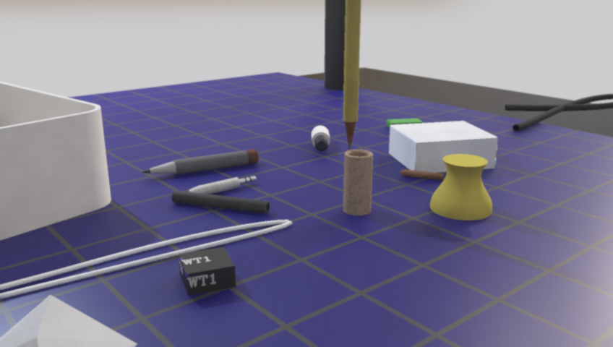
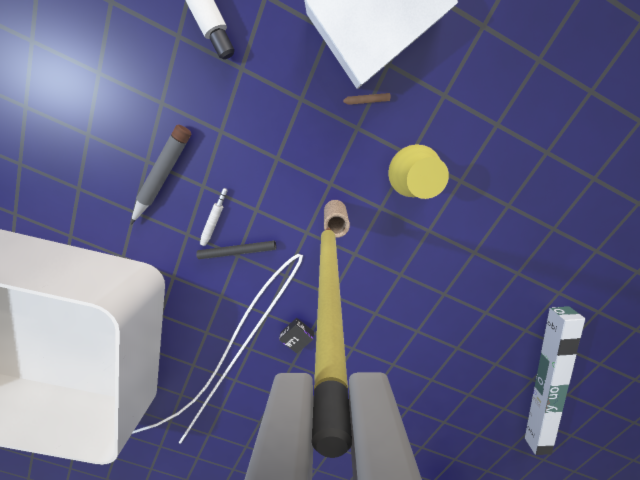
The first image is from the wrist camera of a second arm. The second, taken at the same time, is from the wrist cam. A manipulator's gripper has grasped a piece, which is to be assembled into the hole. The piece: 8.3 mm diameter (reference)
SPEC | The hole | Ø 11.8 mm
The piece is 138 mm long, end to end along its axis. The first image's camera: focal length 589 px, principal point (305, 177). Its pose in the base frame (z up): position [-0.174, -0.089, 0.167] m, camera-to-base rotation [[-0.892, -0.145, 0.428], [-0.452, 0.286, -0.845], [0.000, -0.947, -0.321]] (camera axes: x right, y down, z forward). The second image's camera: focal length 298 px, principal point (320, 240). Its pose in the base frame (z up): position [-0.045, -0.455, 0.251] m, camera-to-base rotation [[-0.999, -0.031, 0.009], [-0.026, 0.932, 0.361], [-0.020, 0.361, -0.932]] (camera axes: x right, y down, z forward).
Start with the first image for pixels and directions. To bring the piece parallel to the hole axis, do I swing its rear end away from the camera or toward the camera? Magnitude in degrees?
0°

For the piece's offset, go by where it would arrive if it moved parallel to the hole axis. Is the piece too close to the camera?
No.

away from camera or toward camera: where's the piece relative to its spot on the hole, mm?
away from camera, 1.6 mm

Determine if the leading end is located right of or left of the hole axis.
Left

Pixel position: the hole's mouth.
(358, 153)

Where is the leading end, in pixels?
(349, 149)

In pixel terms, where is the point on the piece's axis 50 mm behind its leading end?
(351, 63)

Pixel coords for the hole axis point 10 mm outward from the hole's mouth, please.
(359, 136)

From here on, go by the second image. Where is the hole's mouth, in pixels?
(336, 225)

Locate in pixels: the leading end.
(328, 226)

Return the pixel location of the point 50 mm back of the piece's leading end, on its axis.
(328, 260)

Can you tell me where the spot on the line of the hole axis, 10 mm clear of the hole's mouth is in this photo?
(337, 230)

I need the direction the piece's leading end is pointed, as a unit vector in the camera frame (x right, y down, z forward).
[0.02, -0.36, 0.93]

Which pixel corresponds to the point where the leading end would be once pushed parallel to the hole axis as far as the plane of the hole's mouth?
(328, 226)

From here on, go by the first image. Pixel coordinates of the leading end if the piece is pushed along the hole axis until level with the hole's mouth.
(349, 152)

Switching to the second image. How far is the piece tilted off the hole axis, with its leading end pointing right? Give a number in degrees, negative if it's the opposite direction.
0
